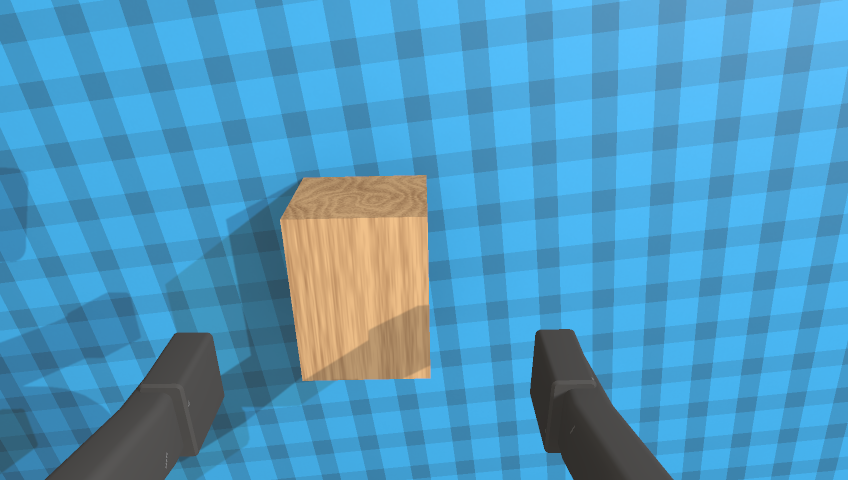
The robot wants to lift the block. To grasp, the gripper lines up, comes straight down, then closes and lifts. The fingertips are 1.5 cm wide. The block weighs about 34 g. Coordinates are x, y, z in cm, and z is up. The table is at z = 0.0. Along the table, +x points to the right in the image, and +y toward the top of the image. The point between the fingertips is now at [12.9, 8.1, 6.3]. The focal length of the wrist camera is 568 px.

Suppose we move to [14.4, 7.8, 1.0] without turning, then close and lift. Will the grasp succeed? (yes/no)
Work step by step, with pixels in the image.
Open fingertips: [330, 258] and [551, 256]
Their height above the table: 1.0 cm
Way in: a finger hits the block at [319, 319].
Answer: no
